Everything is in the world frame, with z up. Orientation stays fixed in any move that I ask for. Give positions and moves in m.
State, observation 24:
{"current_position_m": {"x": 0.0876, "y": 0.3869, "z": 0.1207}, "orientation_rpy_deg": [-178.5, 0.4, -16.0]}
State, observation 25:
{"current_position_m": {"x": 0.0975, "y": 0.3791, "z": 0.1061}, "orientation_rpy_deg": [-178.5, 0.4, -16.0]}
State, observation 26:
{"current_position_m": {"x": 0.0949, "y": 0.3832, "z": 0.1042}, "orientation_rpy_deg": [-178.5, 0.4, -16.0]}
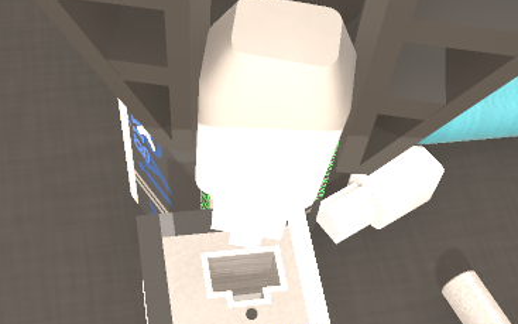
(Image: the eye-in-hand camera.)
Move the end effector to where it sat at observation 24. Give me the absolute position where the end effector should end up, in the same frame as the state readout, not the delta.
{"x": 0.0876, "y": 0.3869, "z": 0.1207}

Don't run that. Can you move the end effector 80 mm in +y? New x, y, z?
{"x": 0.0949, "y": 0.4632, "z": 0.1042}

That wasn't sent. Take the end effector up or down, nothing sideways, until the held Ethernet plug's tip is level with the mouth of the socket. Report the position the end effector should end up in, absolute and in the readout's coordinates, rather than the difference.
{"x": 0.0949, "y": 0.3832, "z": 0.0955}
